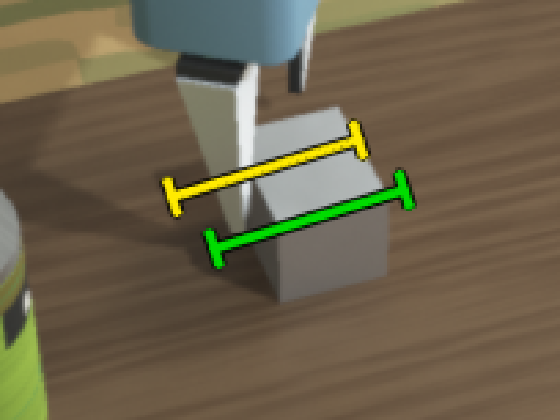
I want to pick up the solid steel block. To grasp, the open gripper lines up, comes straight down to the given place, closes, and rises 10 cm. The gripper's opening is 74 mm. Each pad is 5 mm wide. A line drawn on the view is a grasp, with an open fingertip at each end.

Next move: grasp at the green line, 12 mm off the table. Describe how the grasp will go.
It's held firmly, and lifts cleanly.
